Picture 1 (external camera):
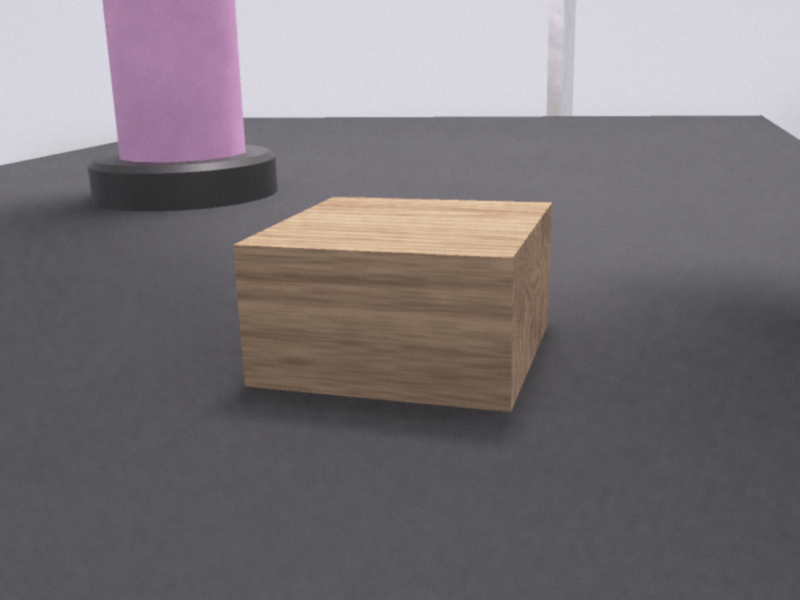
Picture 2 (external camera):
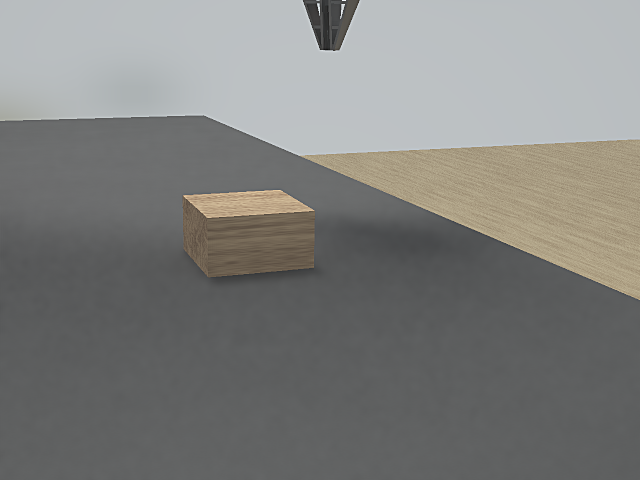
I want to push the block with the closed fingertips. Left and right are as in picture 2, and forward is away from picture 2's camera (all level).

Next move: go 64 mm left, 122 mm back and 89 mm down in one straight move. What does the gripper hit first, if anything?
The block
